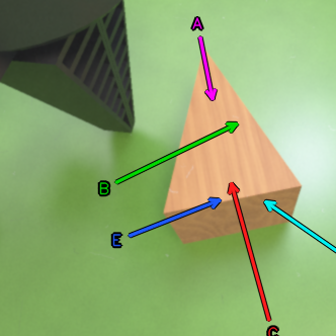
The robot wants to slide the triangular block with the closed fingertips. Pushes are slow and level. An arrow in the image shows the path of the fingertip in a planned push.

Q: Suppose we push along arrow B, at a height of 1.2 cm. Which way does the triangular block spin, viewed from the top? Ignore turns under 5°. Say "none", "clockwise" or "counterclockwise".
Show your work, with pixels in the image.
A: The push goes from (116, 182) to (236, 124).
In the image, it goes mostly right.
The center of mass is at (225, 164). Projected to the push's height, it's at (226, 173).
The push's line passes above the center of mass.
Pushing right, above the center of mass, turns it clockwise.
Answer: clockwise
